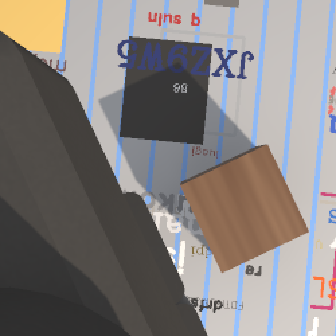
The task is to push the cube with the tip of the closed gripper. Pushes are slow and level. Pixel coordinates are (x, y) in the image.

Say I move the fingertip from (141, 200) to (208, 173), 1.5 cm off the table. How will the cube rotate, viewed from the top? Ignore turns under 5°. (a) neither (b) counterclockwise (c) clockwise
c
